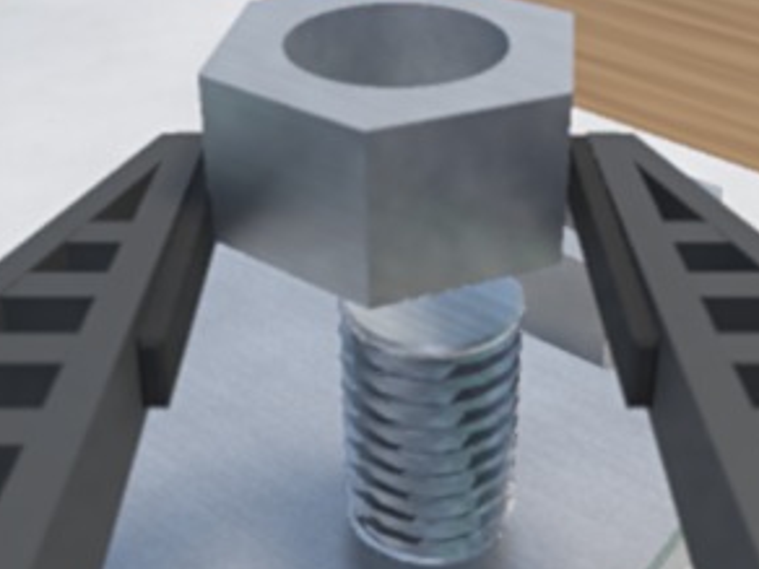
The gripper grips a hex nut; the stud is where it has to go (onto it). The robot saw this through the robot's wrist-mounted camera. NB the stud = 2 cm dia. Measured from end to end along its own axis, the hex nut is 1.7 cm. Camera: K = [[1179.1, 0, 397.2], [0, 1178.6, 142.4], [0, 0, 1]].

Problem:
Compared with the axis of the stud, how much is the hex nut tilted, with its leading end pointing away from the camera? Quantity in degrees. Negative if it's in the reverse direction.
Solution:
-2
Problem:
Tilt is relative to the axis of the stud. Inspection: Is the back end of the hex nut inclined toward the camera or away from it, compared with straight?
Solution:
The back end is inclined 2° away from the camera.
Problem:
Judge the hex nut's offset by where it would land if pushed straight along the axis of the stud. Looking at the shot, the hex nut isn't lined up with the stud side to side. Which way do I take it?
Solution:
Right
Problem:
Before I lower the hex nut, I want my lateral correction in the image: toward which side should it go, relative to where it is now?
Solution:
The right.
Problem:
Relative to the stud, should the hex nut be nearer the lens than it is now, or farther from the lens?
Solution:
Farther
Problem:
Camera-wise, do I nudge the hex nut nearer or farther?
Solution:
farther
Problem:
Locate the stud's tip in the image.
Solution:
(432, 291)
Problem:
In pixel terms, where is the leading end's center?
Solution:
(397, 203)
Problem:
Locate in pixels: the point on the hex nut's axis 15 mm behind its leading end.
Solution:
(396, 61)
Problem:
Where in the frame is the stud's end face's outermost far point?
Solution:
(431, 243)
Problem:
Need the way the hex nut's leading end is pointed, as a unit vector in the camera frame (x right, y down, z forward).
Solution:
[0.00, 0.89, 0.45]
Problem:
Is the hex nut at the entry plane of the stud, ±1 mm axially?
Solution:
no
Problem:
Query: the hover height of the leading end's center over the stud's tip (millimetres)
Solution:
12.2 mm
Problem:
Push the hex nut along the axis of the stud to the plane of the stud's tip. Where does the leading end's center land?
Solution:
(397, 304)
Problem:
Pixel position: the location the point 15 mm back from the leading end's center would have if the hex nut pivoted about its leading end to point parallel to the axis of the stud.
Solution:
(397, 63)
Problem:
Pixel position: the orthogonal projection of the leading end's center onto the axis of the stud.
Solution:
(433, 191)
